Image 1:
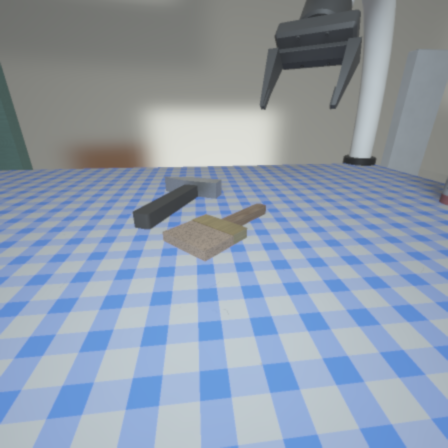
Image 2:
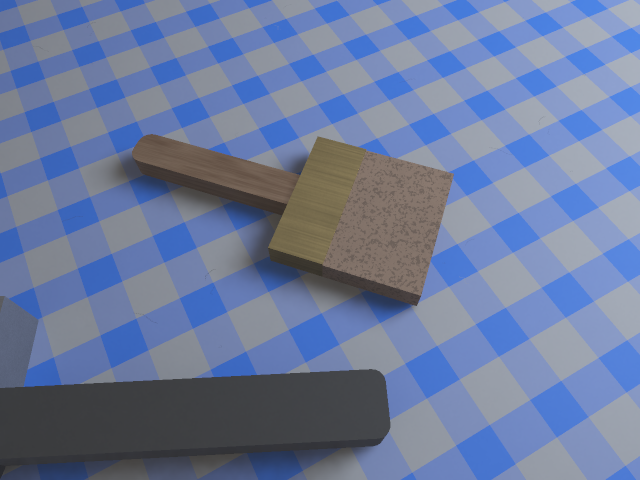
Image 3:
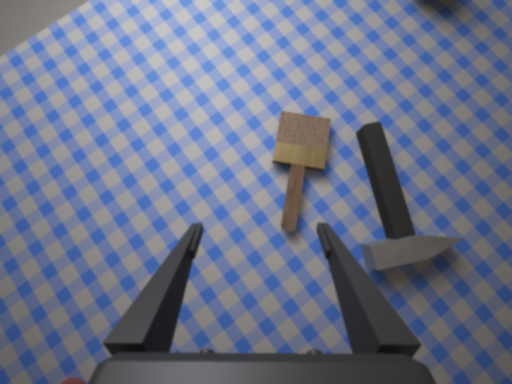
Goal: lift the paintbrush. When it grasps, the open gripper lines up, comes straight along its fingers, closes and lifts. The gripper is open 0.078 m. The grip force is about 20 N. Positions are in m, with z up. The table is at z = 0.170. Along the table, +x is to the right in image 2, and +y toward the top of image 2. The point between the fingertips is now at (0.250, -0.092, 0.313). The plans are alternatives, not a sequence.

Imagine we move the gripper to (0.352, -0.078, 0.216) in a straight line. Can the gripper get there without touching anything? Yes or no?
Yes

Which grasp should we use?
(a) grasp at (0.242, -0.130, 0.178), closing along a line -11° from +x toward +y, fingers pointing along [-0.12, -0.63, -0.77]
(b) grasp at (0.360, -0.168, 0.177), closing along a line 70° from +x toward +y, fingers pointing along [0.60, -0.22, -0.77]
(b)

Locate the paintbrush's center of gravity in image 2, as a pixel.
(316, 202)

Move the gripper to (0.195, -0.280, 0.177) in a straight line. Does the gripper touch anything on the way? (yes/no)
yes

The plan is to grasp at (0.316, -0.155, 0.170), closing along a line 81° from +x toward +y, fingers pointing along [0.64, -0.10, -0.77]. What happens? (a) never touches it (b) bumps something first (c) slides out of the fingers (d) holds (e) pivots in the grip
b

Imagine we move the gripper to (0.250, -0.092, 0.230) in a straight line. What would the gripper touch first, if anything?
Nothing

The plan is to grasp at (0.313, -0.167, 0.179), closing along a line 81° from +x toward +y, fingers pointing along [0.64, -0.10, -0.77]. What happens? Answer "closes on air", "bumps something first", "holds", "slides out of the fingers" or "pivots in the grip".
holds
